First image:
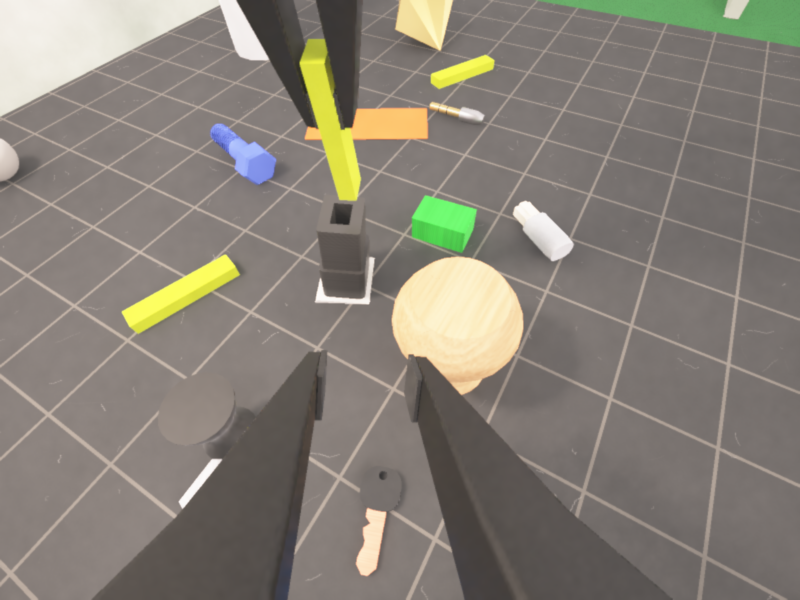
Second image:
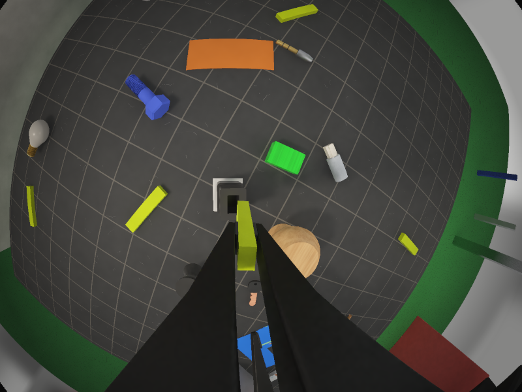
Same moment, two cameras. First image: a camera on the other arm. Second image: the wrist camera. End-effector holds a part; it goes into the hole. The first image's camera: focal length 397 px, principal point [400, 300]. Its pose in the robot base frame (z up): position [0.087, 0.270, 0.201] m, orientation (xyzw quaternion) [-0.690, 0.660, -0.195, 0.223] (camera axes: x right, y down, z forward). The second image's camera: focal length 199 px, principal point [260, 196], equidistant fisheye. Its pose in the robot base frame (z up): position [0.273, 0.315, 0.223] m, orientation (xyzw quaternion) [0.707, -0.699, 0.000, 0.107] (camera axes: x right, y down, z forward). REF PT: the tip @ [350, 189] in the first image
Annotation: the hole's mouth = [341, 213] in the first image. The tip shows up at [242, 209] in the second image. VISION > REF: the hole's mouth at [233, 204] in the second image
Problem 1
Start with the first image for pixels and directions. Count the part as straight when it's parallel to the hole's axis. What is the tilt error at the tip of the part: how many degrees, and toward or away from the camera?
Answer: 6.5° away from the camera
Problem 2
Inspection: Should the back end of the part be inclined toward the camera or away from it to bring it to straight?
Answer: The back end should be inclined 6.5° away from the camera.
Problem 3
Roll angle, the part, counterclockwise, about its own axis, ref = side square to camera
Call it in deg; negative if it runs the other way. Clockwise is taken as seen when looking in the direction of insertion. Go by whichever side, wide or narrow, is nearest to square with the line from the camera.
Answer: -19.9
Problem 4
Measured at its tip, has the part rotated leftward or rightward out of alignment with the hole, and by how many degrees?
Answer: Rightward, 7.7°
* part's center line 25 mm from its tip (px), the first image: [340, 148]
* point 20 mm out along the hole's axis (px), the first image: [338, 183]
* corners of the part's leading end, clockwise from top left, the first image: [344, 178], [360, 179], [356, 200], [339, 199]
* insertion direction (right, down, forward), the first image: [-0.06, 0.56, 0.83]
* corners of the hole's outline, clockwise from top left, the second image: [227, 195], [239, 195], [239, 213], [227, 213]
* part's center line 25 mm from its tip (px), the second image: [243, 222]
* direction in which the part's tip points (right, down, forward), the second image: [-0.12, -0.28, 0.95]
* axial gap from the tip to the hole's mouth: 17 mm
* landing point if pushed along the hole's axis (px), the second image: [239, 205]
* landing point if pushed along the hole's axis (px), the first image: [351, 215]
